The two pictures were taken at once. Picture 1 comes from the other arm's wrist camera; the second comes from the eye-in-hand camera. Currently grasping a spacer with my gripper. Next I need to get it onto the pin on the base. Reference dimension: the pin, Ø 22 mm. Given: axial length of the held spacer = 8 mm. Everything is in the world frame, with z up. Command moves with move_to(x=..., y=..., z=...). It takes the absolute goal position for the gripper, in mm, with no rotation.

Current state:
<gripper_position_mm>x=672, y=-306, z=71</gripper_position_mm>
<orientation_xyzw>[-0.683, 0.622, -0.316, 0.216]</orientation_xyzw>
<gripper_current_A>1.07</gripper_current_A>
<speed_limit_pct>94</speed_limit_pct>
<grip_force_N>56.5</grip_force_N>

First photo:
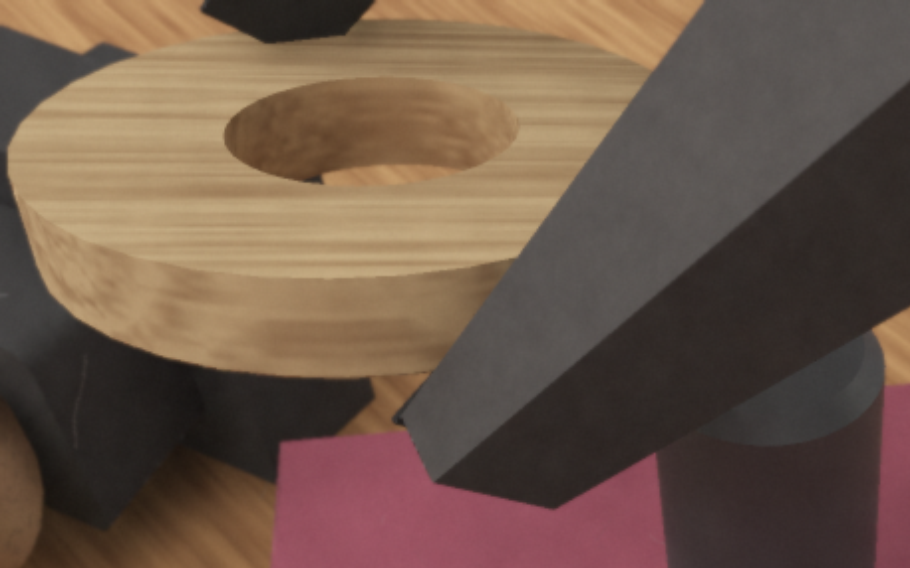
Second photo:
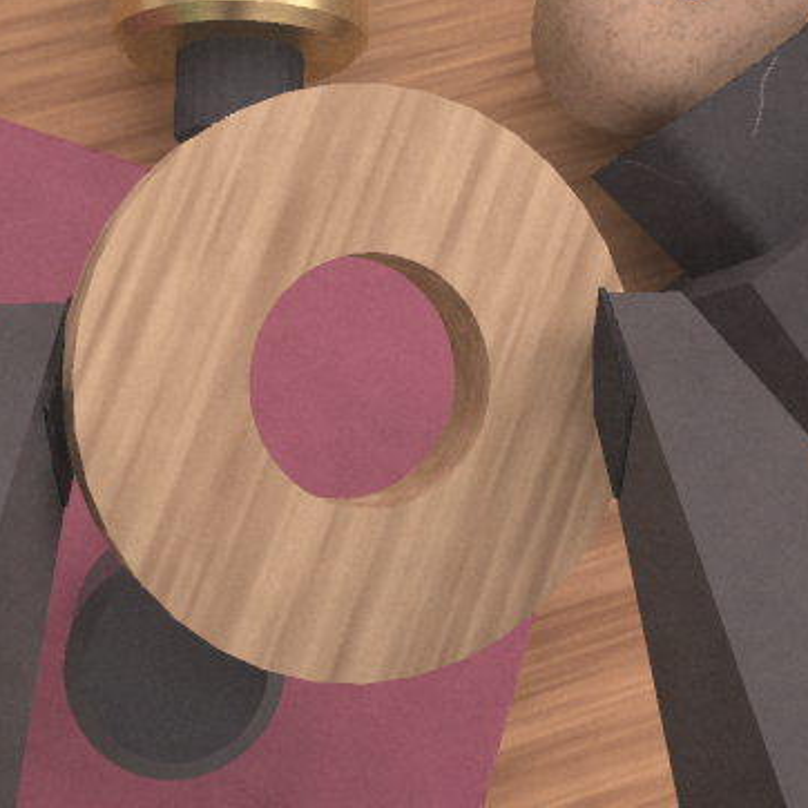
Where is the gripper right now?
x=672, y=-306, z=71
